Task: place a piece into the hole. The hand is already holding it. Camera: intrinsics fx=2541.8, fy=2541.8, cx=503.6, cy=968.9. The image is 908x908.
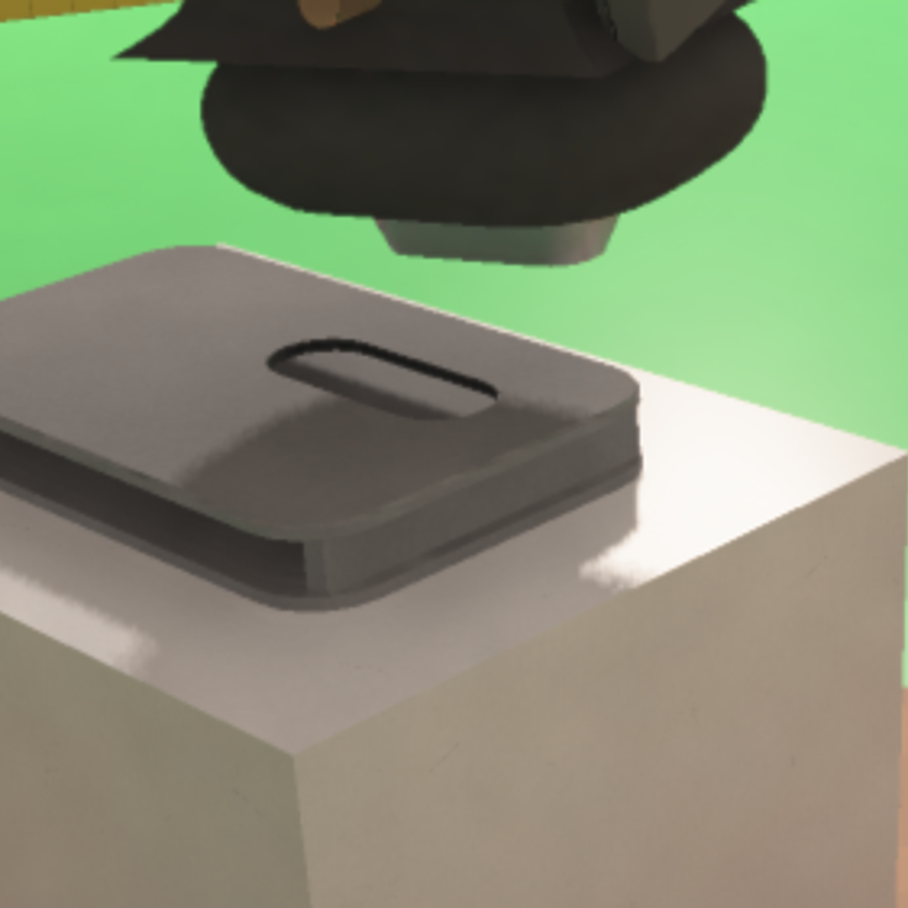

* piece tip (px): (496, 248)
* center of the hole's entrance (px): (379, 377)
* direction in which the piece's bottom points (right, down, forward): [0.10, 0.85, 0.52]
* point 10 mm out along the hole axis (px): (371, 286)
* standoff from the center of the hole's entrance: 11.3 mm
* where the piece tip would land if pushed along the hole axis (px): (502, 350)

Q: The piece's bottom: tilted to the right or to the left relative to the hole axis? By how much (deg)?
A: 2° right

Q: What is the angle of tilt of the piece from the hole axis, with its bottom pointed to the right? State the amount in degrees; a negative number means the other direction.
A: 2

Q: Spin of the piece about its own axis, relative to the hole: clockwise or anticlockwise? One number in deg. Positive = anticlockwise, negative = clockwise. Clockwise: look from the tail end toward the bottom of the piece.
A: 14

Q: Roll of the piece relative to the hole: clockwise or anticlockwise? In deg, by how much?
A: 14° anticlockwise

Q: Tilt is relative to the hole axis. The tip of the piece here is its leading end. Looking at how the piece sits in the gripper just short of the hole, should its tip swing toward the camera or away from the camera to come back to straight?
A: Its tip should swing 2° away from the camera.

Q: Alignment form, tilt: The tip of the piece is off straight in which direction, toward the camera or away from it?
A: The tip is off straight by 2° toward the camera.

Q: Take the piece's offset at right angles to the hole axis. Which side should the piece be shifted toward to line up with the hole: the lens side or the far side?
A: the lens side

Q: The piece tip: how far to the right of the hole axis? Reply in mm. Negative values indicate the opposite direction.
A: 13.6

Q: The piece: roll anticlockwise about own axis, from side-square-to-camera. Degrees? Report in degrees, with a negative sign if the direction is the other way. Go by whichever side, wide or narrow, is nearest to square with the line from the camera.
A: -34
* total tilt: 3°
